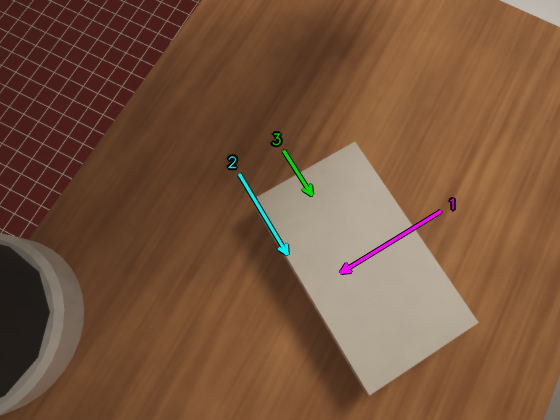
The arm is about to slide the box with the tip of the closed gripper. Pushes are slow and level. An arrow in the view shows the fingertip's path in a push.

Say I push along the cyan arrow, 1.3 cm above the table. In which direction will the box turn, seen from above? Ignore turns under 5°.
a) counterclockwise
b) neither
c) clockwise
a

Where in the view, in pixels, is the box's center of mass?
[357, 261]

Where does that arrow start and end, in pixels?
From [239, 174] to [287, 253]
